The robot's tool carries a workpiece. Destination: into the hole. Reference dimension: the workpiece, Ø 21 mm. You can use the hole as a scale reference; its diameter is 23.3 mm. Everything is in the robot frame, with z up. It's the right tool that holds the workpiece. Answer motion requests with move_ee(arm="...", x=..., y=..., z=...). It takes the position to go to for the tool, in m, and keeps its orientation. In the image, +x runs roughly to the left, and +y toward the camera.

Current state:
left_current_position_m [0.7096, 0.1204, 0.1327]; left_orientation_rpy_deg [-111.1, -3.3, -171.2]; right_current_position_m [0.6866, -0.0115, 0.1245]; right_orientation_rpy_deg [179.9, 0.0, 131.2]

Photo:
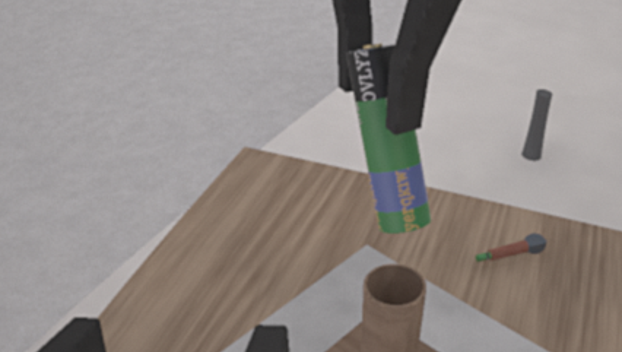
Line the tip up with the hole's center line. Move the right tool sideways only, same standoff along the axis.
move_ee(arm="right", x=0.6877, y=-0.0018, z=0.1245)
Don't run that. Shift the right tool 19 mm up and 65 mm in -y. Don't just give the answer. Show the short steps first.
Now at [0.6866, -0.0115, 0.1245]
Move by [0.0000, -0.0650, 0.0190]
x: 0.6866 + 0.0000 = 0.6866
y: -0.0115 - 0.0650 = -0.0765
z: 0.1245 + 0.0190 = 0.1435
Answer: move_ee(arm="right", x=0.6866, y=-0.0765, z=0.1435)
